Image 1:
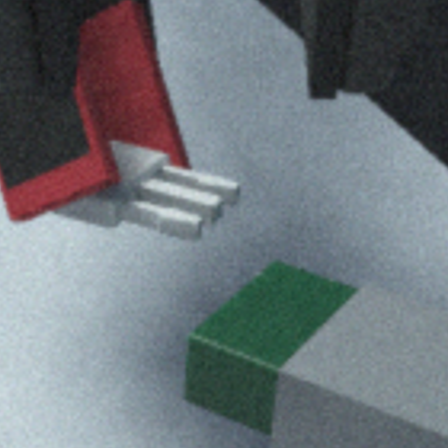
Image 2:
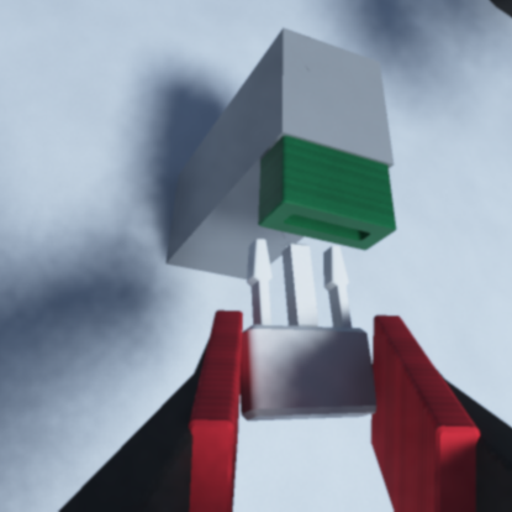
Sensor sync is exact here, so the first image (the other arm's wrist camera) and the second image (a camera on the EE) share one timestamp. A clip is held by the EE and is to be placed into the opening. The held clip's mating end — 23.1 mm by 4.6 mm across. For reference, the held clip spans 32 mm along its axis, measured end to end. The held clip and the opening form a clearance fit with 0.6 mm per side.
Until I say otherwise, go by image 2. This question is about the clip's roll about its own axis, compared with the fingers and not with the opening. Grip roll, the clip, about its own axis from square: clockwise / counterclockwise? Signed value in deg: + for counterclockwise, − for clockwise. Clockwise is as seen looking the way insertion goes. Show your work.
Across its leading end, its midline runs from [252, 242] to [335, 250]
Square in the fingers, that would run from [248, 249] to [341, 243]
So it's rolled about 22° clockwise
So: -22
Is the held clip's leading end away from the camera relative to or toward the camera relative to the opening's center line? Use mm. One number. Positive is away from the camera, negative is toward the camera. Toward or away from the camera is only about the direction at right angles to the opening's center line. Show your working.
Image 2: leading end at [295, 246], opening at [327, 228]
Image 1: leading end at [218, 212], opening at [230, 327]
Let g be the gap along the axis, d the offset away from image 2's camera, and s the offset to the right in image 2
s ≈ -7.9 mm
In image 2 it looks 3.8 mm out along the axis: 0.91 g + 0.42 d + 0.01 s = 3.8
In image 1 it looks -21.2 mm across the axis (down is positive): 0.99 d + 0.13 s = -21.2
Solving: g = 13.7 mm, d = -20.4 mm
So: -20.4
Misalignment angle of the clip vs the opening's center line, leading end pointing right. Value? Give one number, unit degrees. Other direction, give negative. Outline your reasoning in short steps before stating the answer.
Leading end at [295, 246]
30 mm back along its center line: [311, 401]
If it were straight, that would be at [296, 400]
The difference has a component of 14.3 px right
At about 5.29 px/mm, that's 14.3 / 5.29 = 2.7 mm
Its rear end leans asin(2.7 / 30) = 5° that way, so its leading end points left
So: -5
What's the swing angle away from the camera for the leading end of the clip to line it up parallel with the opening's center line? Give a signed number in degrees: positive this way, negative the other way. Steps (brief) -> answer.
If it were straight, the clip would be seen about 67° from end-on
It's seen about 70° from end-on
Its rear end leans 70 - 67 = 3° away from the camera, so its leading end points toward the camera
So: 3
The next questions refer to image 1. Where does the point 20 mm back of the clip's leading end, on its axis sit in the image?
[132, 189]
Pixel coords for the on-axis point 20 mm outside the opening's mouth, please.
[145, 295]
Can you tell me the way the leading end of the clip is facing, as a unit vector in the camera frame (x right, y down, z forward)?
[0.90, 0.28, -0.33]
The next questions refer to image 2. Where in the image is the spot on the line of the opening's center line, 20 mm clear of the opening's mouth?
[331, 306]
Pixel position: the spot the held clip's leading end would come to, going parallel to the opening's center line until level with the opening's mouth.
[294, 190]
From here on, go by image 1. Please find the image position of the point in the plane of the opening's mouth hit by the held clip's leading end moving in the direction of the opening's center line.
[278, 232]
